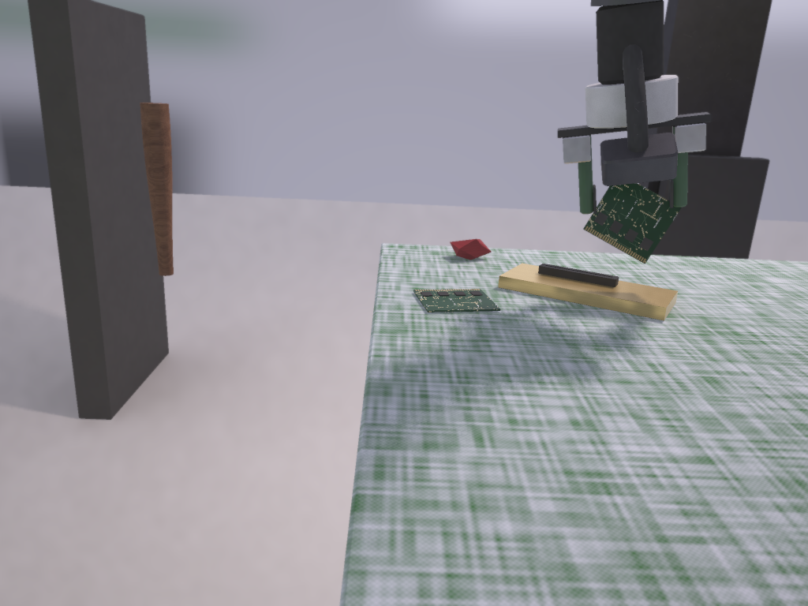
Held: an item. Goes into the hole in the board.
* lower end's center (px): (613, 246)
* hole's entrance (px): (578, 271)
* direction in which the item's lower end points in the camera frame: [-0.48, 0.85, 0.20]
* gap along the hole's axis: 26 mm
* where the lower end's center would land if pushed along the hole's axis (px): (609, 277)
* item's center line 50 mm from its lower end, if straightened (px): (622, 186)

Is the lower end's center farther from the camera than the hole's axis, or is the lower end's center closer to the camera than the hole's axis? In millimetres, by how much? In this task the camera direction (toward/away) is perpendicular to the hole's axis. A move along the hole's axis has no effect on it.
Hard to tell from this view: somewhere between 14 mm closer and 1 mm farther. I'd look again from closer, or from another side.

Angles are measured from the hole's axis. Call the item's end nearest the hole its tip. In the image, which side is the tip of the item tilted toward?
Left

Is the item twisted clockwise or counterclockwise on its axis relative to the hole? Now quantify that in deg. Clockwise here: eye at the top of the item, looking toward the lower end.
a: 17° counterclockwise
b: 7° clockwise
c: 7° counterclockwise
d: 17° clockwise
a

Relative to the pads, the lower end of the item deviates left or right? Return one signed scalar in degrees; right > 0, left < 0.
-34

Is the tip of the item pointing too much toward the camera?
Yes

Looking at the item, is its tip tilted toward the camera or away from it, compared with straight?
toward
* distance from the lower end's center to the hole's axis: 27 mm
